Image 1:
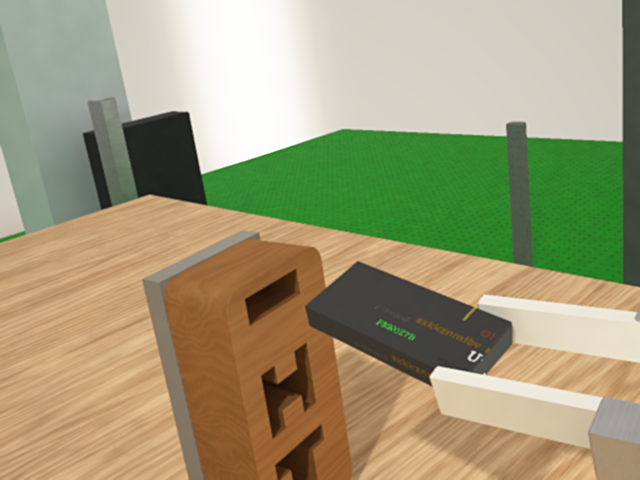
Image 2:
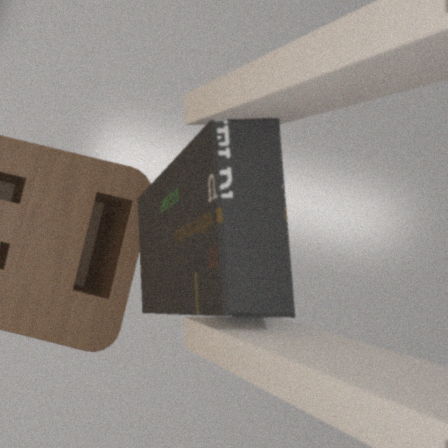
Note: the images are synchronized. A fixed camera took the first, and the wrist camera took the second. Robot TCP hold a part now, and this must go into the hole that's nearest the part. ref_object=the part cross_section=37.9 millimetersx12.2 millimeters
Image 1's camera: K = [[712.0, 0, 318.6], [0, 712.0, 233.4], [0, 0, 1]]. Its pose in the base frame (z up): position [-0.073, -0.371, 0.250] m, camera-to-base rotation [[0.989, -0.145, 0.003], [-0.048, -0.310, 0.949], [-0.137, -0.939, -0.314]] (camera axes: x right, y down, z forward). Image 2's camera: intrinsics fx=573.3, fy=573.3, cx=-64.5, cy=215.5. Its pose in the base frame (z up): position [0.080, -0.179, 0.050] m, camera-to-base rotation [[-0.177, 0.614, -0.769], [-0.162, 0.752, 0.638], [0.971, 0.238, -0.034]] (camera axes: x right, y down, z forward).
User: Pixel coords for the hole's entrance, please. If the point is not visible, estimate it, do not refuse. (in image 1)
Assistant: (273, 296)

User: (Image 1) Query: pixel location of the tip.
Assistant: (332, 292)

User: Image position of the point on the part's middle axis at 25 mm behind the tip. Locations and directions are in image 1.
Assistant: (374, 310)

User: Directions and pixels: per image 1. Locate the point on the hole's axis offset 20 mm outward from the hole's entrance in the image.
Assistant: (304, 302)

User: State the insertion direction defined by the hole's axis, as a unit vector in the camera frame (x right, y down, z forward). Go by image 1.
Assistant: [-0.79, -0.09, 0.60]

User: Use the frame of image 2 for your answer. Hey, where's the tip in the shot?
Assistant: (158, 255)

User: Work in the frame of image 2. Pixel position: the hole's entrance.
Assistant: (102, 245)

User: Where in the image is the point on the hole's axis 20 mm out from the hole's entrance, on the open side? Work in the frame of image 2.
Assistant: (116, 247)

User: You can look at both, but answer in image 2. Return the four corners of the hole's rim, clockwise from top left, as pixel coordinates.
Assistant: (96, 191), (133, 200), (108, 299), (72, 290)

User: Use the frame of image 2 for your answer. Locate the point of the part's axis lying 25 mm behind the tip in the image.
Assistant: (177, 247)

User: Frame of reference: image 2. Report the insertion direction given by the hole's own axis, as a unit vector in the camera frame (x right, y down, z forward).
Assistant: [0.03, 0.01, 1.00]

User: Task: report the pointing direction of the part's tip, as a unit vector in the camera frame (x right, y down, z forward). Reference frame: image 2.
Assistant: [0.17, 0.16, 0.97]

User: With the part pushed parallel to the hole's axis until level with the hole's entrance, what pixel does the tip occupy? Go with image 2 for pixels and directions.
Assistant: (123, 249)

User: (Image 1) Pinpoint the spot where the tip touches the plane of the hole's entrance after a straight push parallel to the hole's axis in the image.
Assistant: (270, 281)

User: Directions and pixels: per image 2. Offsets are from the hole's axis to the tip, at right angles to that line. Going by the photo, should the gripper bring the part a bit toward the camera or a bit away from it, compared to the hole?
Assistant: A bit toward the camera, 8 mm.

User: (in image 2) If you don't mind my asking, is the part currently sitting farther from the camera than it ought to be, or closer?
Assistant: farther

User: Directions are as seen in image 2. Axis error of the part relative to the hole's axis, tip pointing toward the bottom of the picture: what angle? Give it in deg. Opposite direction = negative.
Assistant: 7

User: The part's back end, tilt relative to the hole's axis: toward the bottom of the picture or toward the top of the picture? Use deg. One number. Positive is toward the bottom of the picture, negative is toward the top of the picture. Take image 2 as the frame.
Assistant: -7

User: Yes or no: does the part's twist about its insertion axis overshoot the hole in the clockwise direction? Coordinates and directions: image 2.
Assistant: No

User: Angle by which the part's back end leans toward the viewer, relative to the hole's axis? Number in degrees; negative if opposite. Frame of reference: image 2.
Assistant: 9

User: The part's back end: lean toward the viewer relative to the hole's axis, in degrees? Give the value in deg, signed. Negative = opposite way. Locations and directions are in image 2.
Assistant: 9
